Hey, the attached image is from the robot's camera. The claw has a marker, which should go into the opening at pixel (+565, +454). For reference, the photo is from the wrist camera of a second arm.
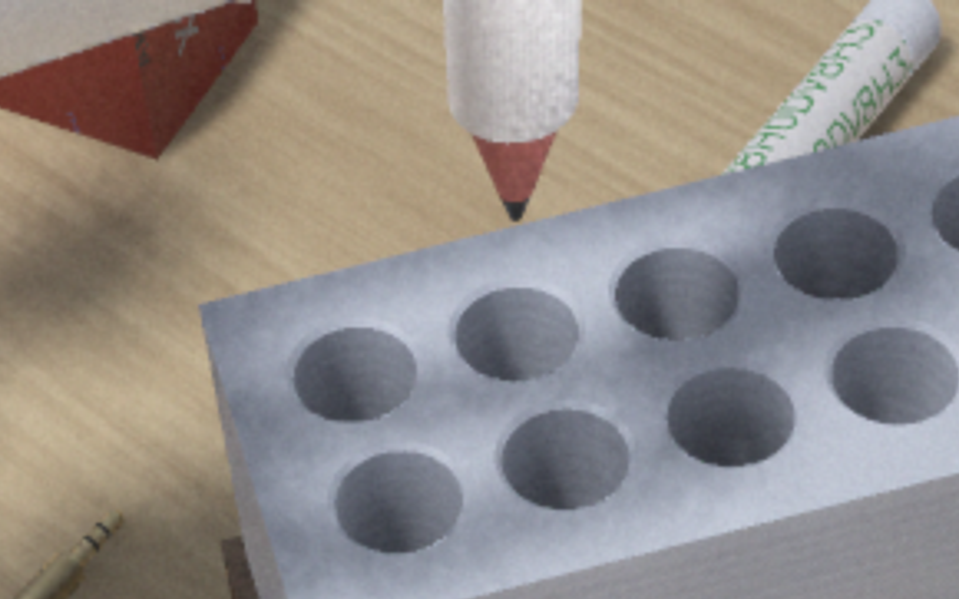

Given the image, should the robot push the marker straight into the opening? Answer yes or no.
No. Shift the marker 6.3 mm right and 10.2 mm to the near side. Then guide it straight in.
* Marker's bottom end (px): [515, 217]
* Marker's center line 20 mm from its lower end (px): [513, 91]
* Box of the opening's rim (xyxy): [501, 404, 629, 505]
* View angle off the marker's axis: 45.6 degrees
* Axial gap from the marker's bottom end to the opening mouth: 33.7 mm
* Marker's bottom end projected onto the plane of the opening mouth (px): [519, 398]
